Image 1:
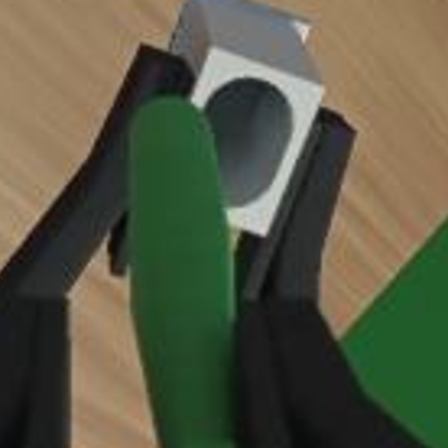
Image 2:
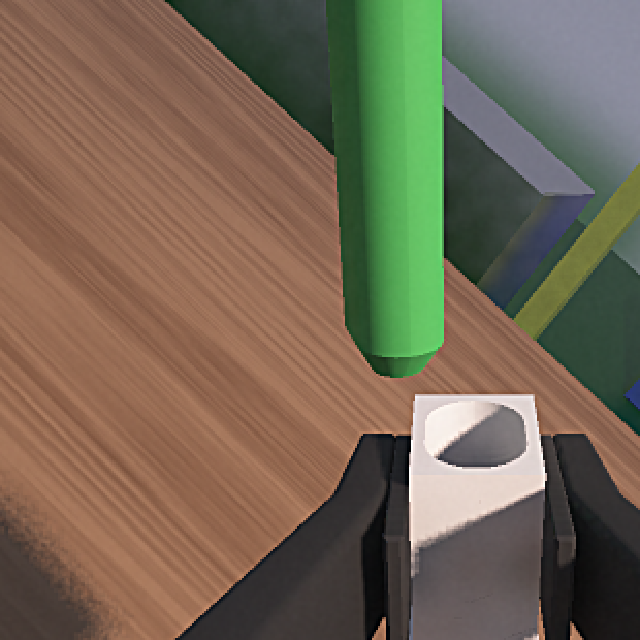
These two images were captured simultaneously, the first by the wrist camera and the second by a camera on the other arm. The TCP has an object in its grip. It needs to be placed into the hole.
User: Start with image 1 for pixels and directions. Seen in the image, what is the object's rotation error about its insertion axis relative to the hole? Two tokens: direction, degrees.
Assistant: anticlockwise 17
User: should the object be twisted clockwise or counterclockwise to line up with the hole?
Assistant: clockwise
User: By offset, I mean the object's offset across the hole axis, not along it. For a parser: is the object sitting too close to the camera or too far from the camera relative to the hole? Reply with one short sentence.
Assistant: It is too close to the camera.
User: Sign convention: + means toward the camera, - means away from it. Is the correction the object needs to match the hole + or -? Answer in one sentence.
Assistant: The correction is -.
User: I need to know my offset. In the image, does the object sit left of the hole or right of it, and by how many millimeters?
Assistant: Left of it, 9.6 mm
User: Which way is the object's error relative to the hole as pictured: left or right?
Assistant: Left
